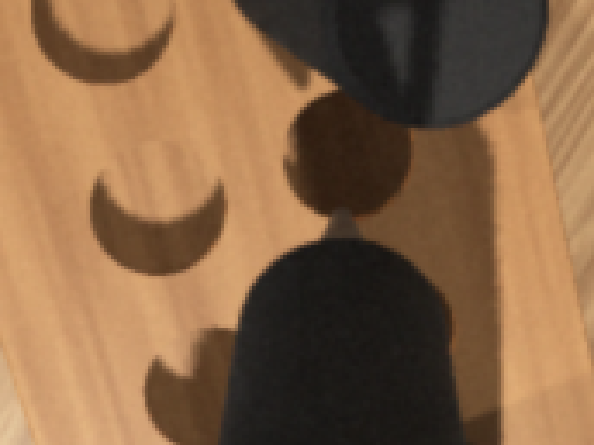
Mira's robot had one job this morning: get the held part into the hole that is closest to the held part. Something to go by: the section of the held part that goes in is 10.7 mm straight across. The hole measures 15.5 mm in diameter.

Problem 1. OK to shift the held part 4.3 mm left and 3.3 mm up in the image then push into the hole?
Not yet. That move goes the wrong way. Tilt the held part's tail end 11 degrees right and 5 degrees up in the image, pivoting on its tip. Shift the held part 4.3 mm right and 3.3 mm up in the image. Then slide it straight in.
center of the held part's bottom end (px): [341, 217]
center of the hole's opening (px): [349, 155]
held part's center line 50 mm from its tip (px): [341, 420]
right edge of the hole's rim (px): [415, 152]
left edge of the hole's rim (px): [282, 157]
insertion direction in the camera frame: [-0.19, -0.26, 0.95]
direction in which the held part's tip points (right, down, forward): [0.00, -0.35, 0.94]
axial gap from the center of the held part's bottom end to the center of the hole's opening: 17.3 mm
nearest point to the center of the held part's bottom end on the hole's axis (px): [382, 184]
